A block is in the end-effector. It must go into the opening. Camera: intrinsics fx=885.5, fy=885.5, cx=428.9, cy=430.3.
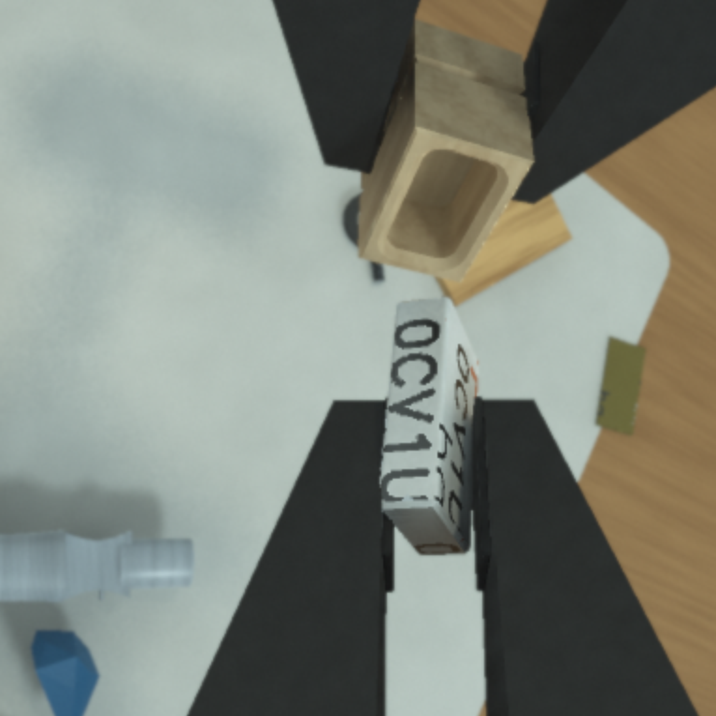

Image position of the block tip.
(439, 332)
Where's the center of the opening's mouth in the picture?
(440, 214)
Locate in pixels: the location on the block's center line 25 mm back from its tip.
(427, 515)
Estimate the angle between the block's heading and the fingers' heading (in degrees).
6 deg
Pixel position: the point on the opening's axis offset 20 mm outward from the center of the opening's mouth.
(443, 330)
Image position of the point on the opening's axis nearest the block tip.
(443, 325)
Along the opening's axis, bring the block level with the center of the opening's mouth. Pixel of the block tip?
(436, 221)
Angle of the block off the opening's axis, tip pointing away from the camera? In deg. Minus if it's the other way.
-4
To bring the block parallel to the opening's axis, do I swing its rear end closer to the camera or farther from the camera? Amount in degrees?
closer, 4 deg
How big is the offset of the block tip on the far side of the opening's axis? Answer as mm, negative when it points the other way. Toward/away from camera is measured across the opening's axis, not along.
1.3
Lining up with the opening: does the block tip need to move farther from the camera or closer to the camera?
closer
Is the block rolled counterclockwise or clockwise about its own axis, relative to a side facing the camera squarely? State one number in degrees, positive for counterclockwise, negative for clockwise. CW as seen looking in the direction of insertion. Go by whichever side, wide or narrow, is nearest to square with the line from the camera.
18
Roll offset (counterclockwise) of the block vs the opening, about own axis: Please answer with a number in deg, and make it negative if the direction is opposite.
36
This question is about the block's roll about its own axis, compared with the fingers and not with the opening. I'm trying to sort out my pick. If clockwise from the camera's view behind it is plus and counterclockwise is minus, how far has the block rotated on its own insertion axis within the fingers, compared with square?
-17°
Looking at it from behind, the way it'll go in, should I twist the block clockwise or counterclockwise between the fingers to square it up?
clockwise
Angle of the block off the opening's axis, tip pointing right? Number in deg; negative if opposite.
4
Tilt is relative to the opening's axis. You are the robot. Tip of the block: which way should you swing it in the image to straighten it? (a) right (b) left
b
